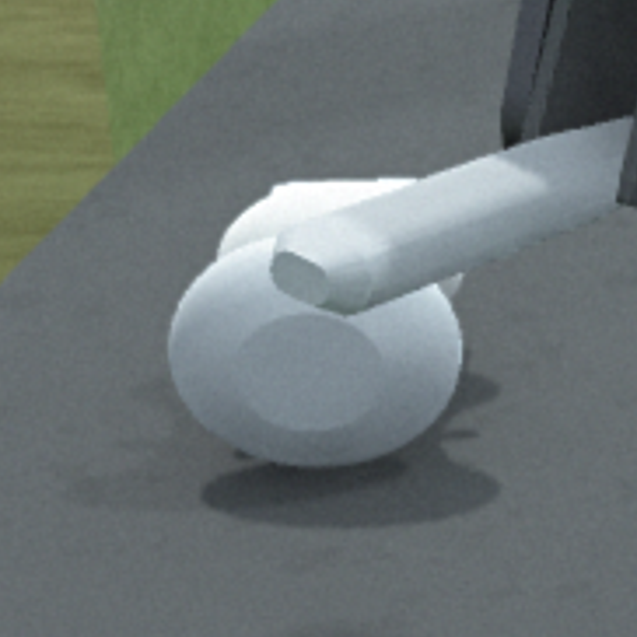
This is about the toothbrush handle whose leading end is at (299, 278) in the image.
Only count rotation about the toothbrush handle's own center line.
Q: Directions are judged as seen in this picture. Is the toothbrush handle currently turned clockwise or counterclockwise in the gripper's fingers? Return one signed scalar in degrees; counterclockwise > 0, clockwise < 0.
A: -9.0

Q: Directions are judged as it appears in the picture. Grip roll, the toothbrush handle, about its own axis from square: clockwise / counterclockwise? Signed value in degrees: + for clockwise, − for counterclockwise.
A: 9.0
